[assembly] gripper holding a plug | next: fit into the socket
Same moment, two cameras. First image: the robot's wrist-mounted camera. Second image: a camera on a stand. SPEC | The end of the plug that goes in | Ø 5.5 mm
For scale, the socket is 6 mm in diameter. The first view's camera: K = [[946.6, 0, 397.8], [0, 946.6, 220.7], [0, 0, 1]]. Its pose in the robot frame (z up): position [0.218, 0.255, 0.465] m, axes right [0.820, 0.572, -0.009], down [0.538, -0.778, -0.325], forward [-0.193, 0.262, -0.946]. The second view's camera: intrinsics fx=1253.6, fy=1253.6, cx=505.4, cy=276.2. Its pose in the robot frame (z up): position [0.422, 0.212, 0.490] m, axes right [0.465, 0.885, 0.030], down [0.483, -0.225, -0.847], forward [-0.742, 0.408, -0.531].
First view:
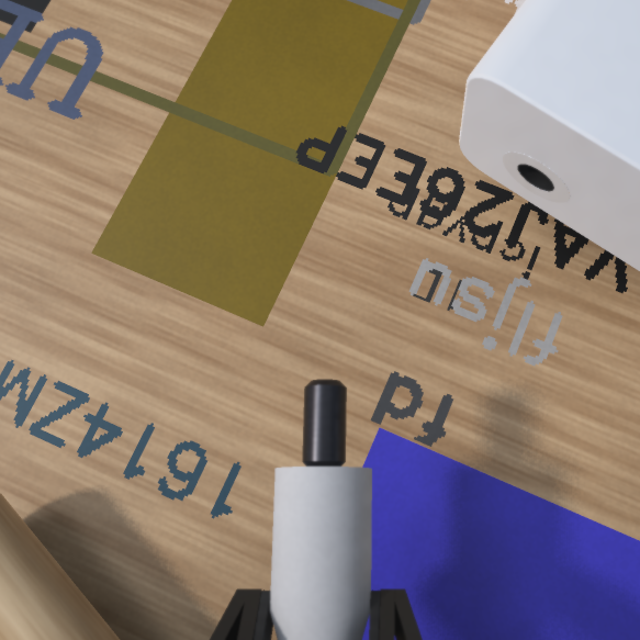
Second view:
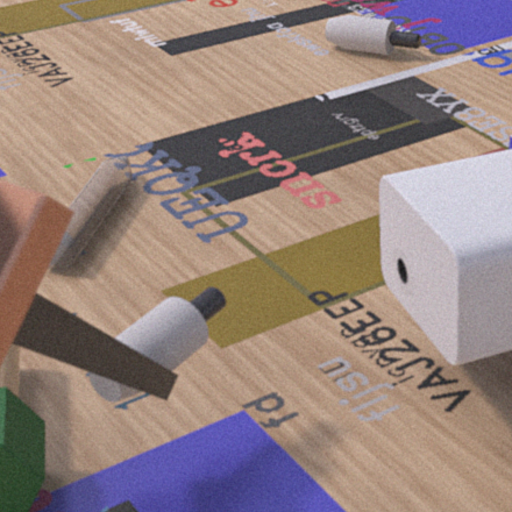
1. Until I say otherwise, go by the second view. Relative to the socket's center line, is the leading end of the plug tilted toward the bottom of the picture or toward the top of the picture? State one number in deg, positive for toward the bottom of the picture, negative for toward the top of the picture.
-20.1
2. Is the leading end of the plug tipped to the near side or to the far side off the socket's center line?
far side
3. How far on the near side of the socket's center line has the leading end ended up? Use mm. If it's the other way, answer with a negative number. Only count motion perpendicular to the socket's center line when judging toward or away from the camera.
-6.0
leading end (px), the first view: [325, 381]
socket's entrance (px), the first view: [535, 177]
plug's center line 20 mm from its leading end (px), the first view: [322, 543]
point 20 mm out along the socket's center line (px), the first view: [456, 291]
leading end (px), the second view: [218, 295]
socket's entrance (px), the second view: [402, 270]
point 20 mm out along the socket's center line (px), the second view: [317, 291]
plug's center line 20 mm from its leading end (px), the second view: [155, 345]
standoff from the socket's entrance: 39.6 mm
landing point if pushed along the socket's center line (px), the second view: [389, 255]
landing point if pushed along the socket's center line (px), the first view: [492, 150]
